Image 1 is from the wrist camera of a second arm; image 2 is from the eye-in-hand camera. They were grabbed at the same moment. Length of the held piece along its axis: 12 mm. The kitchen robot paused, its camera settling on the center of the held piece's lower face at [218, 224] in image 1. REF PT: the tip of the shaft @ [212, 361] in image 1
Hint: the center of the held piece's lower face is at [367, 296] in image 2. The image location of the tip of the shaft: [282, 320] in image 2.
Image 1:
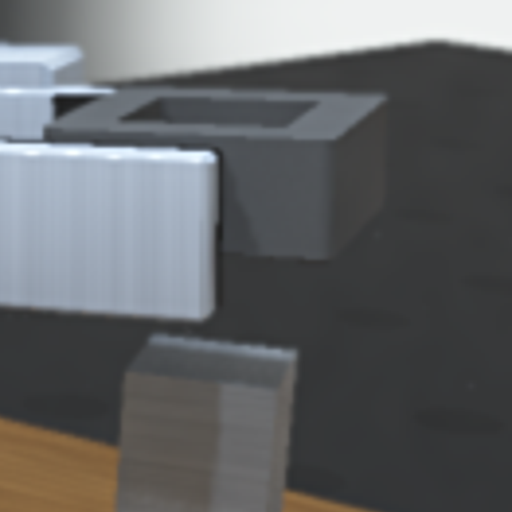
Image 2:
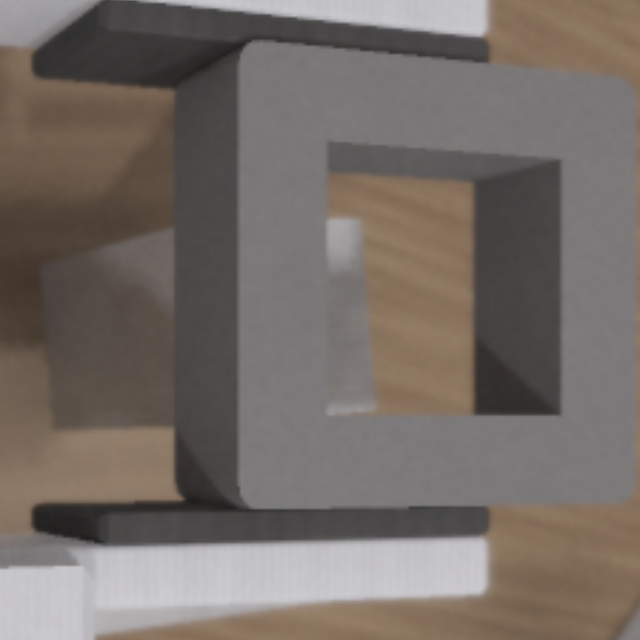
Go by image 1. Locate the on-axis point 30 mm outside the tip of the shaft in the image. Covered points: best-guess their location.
[235, 88]
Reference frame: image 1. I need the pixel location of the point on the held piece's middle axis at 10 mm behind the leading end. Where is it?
[219, 132]
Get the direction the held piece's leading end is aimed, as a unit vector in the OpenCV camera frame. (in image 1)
[0.03, 0.97, 0.24]
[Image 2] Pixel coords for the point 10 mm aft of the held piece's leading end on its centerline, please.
[431, 285]
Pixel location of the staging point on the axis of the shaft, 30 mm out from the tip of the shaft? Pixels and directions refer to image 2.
[489, 289]
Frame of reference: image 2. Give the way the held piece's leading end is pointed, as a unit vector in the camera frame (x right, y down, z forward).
[-0.41, 0.00, 0.91]
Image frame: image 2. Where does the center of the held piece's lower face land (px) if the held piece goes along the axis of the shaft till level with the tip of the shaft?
[274, 310]
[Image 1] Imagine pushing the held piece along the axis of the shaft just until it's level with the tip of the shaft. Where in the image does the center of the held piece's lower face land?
[207, 358]
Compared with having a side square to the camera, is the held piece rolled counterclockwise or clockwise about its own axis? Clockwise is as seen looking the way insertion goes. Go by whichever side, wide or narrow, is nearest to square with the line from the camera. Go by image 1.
Clockwise
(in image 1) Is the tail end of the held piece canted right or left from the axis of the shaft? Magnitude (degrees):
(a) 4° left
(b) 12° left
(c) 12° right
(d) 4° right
a
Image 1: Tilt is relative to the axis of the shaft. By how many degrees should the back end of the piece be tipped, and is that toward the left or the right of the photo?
4°, toward the right.
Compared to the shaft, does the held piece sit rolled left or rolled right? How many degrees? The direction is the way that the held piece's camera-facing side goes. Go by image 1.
Left, 5°
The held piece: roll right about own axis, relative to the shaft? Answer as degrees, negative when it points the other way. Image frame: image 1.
-5
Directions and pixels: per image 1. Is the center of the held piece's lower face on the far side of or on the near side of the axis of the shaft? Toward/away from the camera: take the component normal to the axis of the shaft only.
Far side
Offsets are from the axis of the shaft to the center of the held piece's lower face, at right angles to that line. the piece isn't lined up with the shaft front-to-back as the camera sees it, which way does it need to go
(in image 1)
forward, toward the camera
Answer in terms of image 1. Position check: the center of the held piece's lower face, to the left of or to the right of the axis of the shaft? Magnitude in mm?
Left, 0.5 mm
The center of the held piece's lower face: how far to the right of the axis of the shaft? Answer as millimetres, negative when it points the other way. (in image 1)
-0.5
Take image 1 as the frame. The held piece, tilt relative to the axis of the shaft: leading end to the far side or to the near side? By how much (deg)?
0°
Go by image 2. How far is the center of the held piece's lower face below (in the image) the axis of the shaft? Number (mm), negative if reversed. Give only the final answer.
-0.8
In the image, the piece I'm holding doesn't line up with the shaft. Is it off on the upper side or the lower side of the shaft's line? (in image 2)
upper
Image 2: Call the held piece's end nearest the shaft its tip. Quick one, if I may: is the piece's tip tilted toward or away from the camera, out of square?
Away
